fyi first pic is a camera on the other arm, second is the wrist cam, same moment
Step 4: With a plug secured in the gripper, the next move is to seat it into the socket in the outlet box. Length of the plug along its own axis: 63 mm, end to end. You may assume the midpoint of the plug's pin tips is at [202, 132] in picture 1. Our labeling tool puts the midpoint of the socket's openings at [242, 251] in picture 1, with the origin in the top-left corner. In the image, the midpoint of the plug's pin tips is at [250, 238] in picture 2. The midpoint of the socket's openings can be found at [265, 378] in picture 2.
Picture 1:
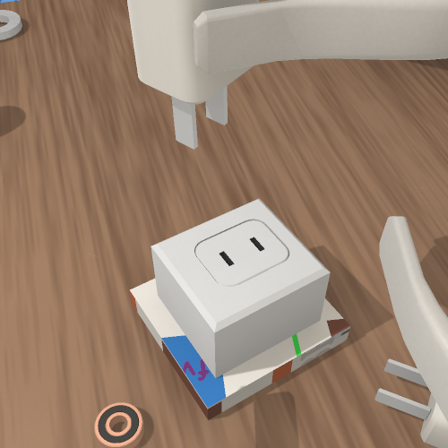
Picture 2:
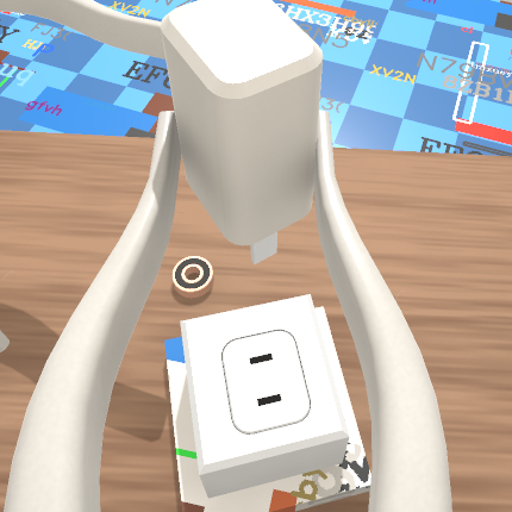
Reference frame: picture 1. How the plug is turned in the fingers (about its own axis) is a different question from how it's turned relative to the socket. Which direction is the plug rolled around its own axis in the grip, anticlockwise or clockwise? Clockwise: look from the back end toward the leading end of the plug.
anticlockwise
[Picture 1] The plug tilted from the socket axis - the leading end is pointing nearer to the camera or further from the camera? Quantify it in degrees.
further, 0.1°
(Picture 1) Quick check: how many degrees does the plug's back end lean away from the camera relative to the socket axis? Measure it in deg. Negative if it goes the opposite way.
-0.1
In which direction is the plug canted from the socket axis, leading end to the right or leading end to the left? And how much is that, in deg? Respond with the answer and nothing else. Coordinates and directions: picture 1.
right, 1.2°
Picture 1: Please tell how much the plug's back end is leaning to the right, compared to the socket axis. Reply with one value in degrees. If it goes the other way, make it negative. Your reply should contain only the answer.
-1.2
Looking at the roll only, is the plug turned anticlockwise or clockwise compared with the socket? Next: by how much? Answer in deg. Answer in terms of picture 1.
anticlockwise, 19.9°
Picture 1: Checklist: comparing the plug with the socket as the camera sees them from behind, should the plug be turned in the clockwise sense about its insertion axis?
Yes
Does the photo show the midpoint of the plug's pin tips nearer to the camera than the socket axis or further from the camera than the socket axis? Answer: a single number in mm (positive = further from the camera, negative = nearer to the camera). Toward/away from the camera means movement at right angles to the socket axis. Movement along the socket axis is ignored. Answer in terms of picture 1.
-7.2
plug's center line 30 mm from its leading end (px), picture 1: [196, 26]
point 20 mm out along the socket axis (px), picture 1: [243, 210]
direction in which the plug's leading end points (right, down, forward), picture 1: [0.01, 0.65, 0.76]
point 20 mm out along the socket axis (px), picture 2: [263, 352]
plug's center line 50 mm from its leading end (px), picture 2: [242, 87]
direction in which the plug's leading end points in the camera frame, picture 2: [-0.04, 0.66, 0.75]
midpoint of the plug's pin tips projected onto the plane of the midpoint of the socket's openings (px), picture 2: [257, 335]
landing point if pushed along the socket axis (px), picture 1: [206, 267]
